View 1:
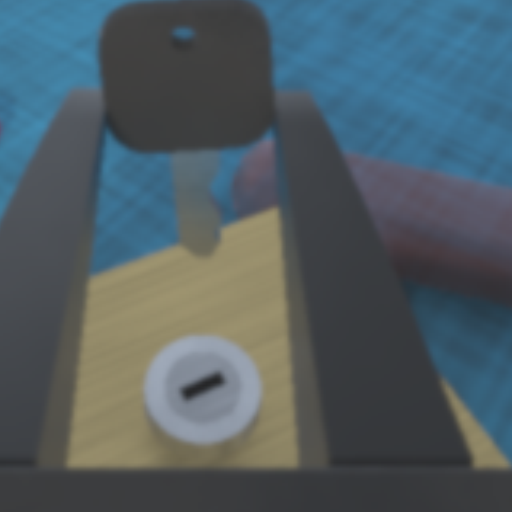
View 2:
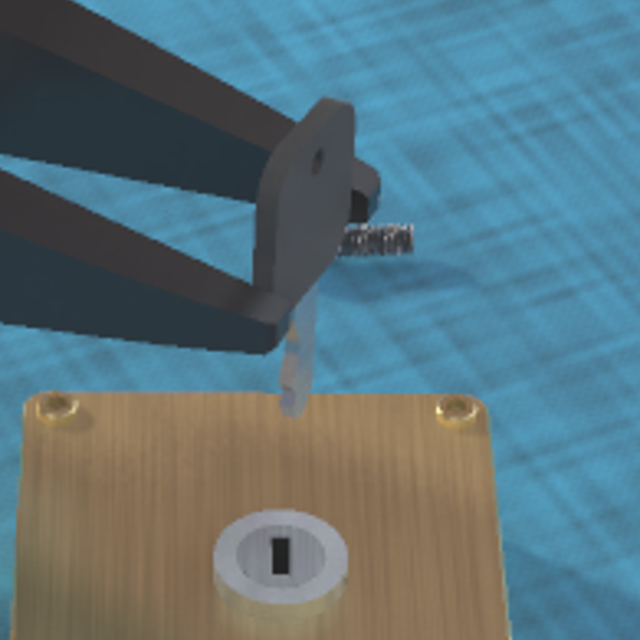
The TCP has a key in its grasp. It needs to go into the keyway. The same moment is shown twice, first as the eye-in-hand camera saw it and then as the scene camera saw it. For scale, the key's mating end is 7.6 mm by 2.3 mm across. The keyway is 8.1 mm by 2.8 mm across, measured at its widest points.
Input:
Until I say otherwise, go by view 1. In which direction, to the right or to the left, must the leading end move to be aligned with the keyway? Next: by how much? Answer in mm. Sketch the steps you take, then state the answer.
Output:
Leading end at (204, 251), keyway at (202, 386)
Gap along the axis ≈ 29.1 mm
Pushed straight in, it lands at (200, 381)
Its miss has a component of 2.9 px to the left
Scale that way ≈ 5.72 px/mm
Offset = 2.9 / 5.72 = 0.5 mm
Answer: right, 0.5 mm

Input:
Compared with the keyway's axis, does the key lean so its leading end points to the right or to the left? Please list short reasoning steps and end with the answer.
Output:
Leading end at (204, 251)
30 mm back along its center line: (190, 104)
If it were straight, that would be at (208, 100)
The difference has a component of 18.2 px to the left
At about 6.46 px/mm, that's 18.2 / 6.46 = 2.8 mm
Its upper end leans asin(2.8 / 30) = 5° that way, so its leading end points to the right
Answer: right

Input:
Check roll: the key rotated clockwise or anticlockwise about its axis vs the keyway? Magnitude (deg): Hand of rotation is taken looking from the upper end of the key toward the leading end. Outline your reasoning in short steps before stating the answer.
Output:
Across its leading end, its midline runs from (197, 252) to (211, 251)
Matched to the keyway, that would run from (198, 254) to (210, 249)
So it's rolled about 26° clockwise
Answer: clockwise, 26°

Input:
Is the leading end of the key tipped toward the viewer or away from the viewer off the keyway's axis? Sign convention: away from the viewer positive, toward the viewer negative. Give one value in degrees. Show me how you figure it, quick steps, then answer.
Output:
If it were straight, the key would be seen about 45° from end-on
It's seen about 43° from end-on
Its upper end leans 45 - 43 = 2° toward the viewer, so its leading end points away from the viewer
Answer: 2

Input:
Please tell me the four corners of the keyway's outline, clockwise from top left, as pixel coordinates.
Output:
(178, 389), (219, 370), (226, 383), (185, 402)

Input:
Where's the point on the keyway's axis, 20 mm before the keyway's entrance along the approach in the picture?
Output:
(205, 298)

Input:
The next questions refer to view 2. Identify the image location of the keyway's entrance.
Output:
(281, 556)

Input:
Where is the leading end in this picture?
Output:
(293, 413)

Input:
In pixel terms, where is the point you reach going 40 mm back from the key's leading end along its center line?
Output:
(305, 178)

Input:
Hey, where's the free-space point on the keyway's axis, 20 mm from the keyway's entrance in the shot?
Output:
(284, 459)

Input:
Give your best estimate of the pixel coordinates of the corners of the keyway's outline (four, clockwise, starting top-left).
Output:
(271, 537), (289, 537), (290, 575), (272, 575)

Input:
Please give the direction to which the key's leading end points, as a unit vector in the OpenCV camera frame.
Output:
[-0.06, 0.79, 0.62]

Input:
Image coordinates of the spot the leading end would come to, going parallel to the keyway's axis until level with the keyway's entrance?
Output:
(287, 556)
